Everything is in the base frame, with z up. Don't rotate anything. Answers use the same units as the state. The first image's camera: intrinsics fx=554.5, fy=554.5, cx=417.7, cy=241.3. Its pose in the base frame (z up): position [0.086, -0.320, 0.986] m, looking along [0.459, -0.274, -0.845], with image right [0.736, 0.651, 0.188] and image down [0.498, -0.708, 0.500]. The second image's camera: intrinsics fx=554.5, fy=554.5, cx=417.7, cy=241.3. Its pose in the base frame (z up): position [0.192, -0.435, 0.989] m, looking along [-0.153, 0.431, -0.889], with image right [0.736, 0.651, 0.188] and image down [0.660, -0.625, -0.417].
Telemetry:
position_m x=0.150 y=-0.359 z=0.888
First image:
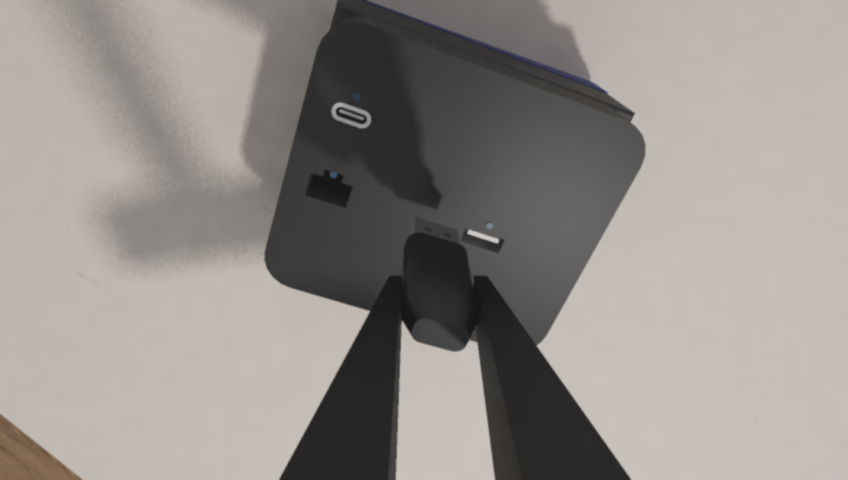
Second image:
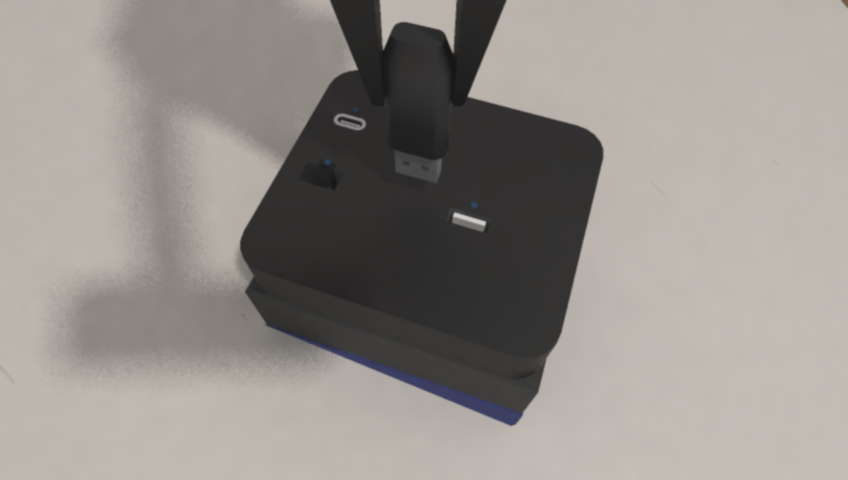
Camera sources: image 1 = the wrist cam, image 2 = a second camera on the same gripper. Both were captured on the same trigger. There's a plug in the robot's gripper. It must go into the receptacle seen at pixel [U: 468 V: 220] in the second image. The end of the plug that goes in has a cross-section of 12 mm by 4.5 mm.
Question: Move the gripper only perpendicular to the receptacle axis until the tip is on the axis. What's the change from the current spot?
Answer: x=0.017 y=0.003 z=0.003

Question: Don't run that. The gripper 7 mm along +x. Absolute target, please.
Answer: x=0.157 y=-0.359 z=0.888
